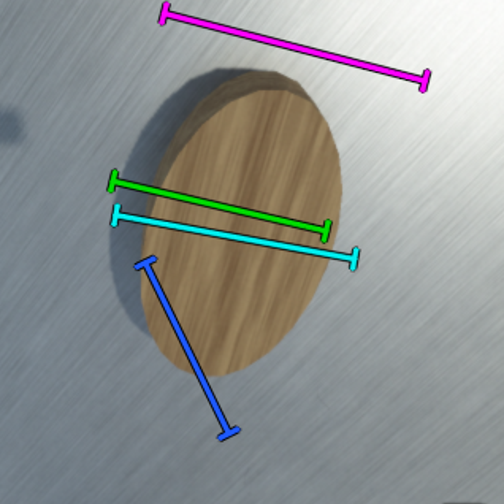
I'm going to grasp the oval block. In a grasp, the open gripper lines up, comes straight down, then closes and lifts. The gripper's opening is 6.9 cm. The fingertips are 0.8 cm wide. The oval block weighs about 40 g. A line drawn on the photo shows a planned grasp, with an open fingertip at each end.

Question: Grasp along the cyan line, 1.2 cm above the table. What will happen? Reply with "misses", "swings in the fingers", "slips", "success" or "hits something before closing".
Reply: success
